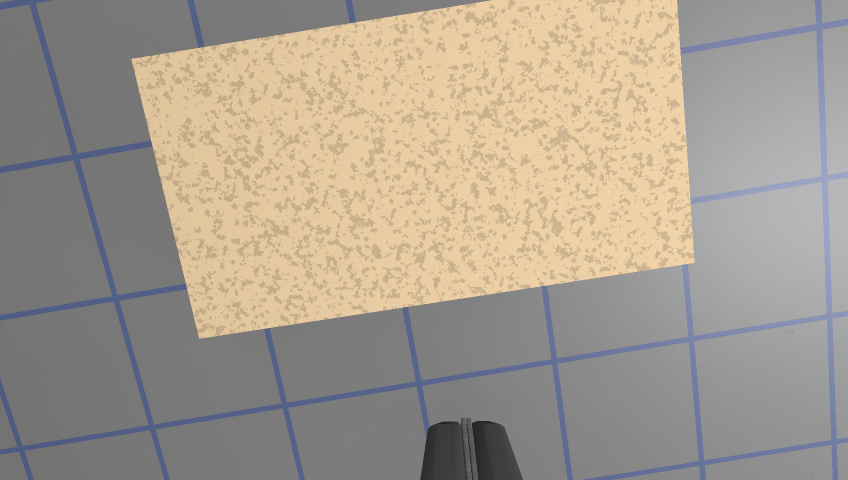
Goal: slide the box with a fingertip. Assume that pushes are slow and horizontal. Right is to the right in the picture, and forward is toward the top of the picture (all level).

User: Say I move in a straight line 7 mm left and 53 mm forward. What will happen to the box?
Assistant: It slides along with almost no turn.
